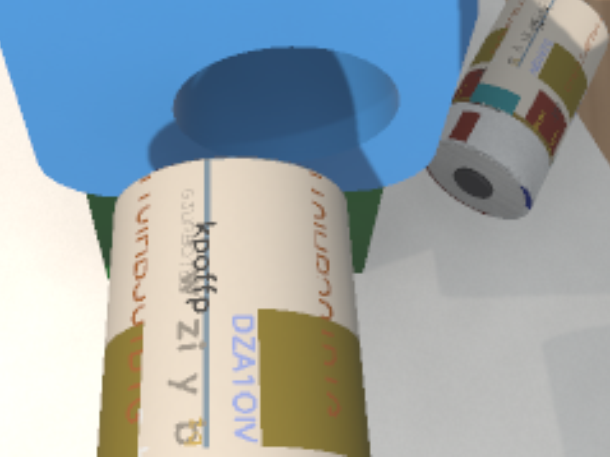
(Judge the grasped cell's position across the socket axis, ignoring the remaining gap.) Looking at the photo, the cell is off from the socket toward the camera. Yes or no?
No
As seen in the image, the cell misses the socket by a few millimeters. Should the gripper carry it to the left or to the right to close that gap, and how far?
To the right, 6.7 mm
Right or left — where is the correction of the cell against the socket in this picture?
Right
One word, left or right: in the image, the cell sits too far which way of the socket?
left
